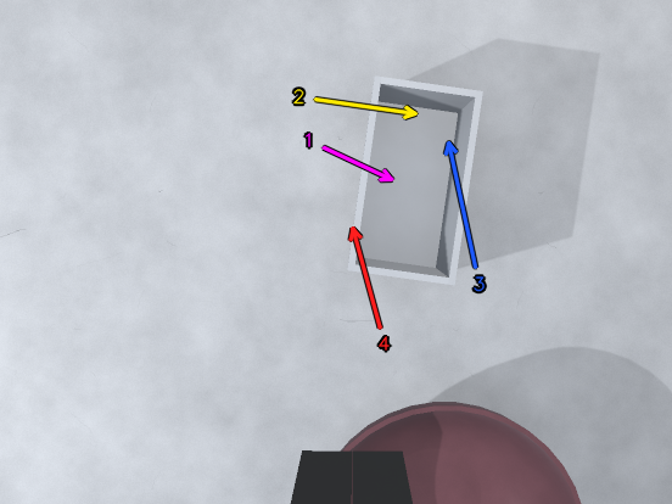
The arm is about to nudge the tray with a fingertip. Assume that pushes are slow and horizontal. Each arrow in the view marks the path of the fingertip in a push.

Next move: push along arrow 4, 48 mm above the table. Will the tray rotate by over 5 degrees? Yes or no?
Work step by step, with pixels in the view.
The push goes from (380, 327) to (353, 228).
In the view, it goes mostly up.
The center of mass is at (409, 183). Projected to the push's height, it's at (413, 181).
The push's line passes left of the center of mass.
Pushing up, left of the center of mass, turns it clockwise.
Answer: Yes
